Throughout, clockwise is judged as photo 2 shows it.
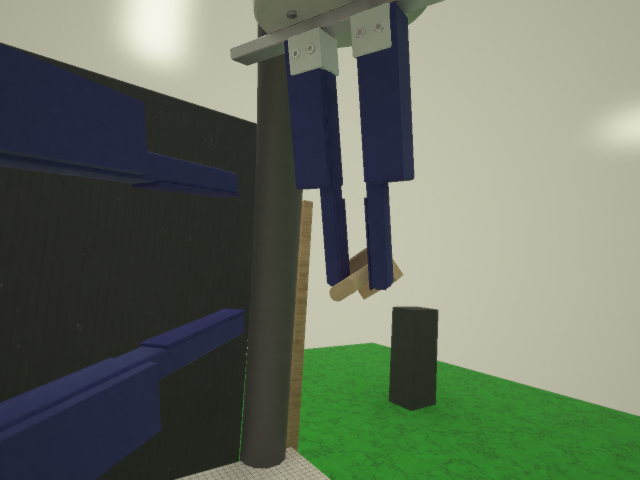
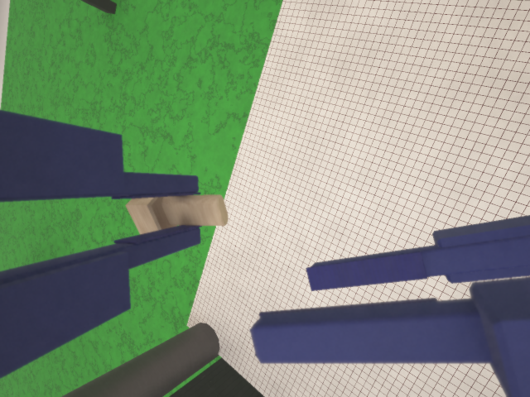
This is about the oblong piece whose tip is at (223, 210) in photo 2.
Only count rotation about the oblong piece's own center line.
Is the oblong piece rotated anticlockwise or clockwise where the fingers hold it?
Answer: Anticlockwise
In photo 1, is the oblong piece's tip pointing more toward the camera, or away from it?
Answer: Toward
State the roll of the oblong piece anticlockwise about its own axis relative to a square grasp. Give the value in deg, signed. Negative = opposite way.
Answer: +32.0
